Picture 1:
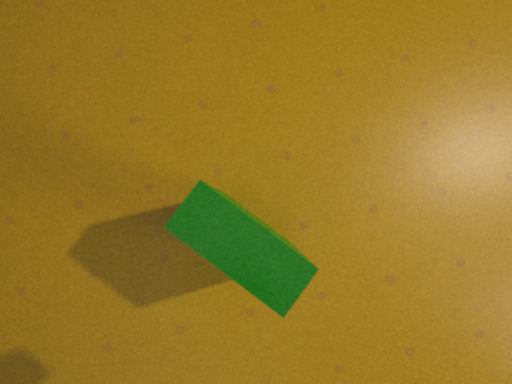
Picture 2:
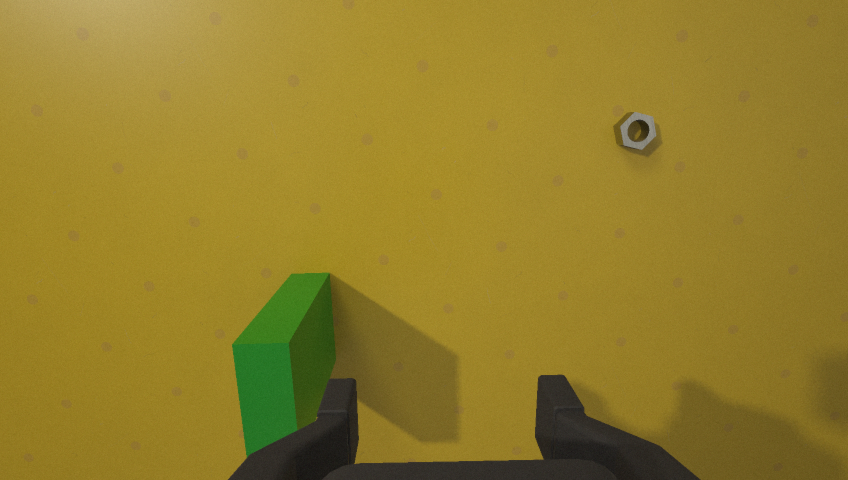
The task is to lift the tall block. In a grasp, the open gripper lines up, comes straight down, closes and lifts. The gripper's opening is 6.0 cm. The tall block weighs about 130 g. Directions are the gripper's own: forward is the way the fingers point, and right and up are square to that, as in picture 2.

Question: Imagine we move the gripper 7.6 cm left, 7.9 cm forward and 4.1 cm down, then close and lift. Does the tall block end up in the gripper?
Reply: Yes.
